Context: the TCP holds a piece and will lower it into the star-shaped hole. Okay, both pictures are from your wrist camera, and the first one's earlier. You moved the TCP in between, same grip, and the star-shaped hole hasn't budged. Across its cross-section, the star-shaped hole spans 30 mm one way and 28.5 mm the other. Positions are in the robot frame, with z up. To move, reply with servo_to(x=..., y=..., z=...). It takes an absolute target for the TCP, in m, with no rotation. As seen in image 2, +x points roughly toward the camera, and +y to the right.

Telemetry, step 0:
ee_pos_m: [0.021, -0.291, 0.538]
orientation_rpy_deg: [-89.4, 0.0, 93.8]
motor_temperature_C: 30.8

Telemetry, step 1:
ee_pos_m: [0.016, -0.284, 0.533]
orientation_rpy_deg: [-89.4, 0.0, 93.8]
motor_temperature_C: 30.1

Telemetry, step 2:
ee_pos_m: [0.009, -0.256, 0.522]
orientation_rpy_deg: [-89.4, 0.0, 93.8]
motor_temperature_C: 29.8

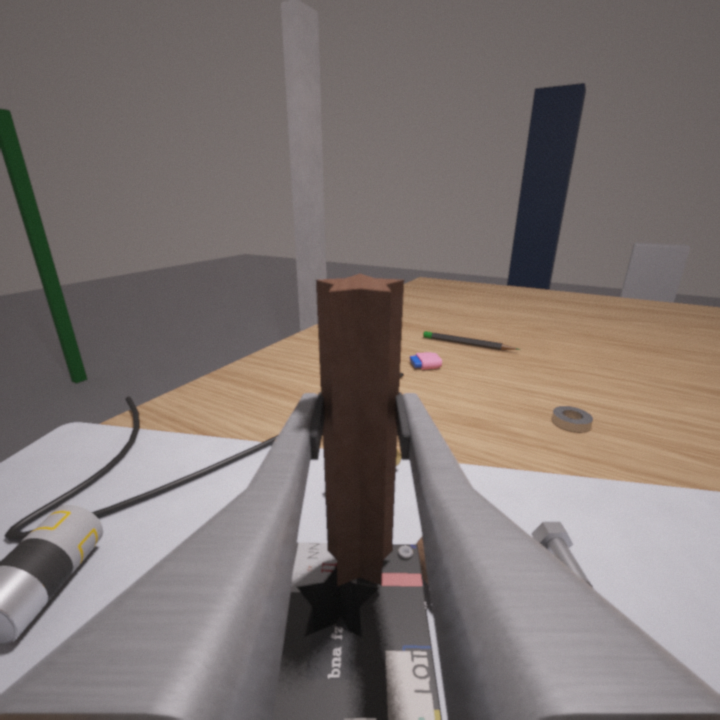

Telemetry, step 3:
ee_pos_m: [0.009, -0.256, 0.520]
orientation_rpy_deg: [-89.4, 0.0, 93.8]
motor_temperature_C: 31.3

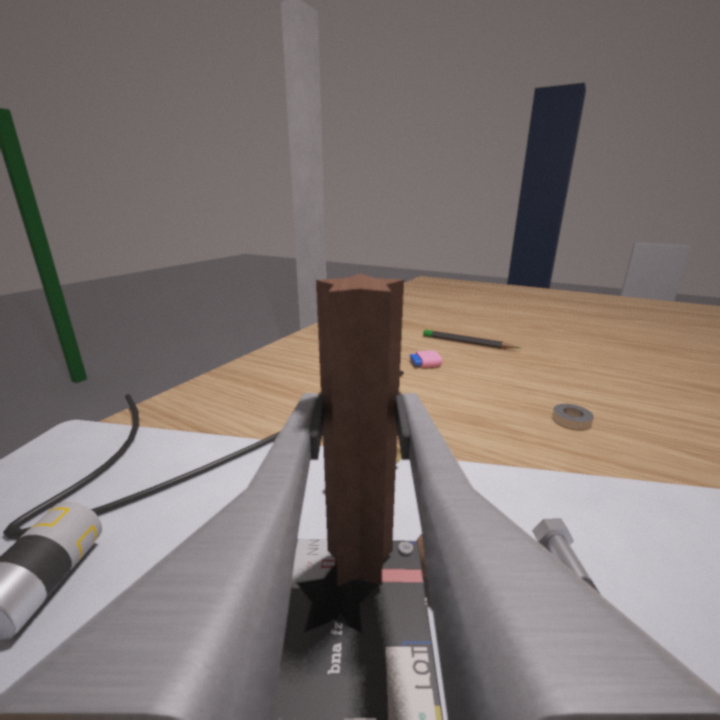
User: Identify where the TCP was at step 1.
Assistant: [0.016, -0.284, 0.533]

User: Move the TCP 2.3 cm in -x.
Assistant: servo_to(x=-0.014, y=-0.256, z=0.520)

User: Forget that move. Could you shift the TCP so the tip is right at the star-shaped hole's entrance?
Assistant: servo_to(x=0.022, y=-0.263, z=0.518)
